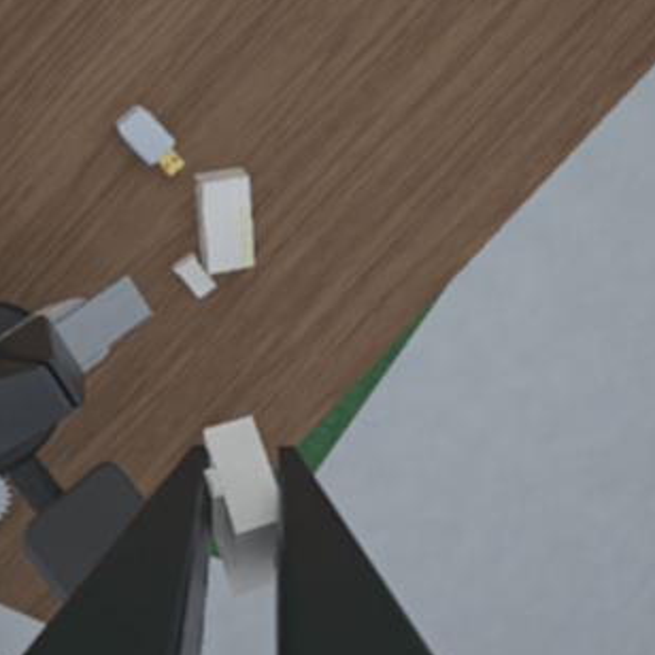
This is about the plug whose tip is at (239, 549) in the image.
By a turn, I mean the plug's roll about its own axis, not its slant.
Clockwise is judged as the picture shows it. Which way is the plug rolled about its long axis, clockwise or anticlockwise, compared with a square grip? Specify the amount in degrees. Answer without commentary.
anticlockwise, 20 deg
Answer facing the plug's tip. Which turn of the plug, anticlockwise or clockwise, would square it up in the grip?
anticlockwise
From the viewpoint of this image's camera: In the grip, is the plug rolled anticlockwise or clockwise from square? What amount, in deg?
anticlockwise, 20 deg
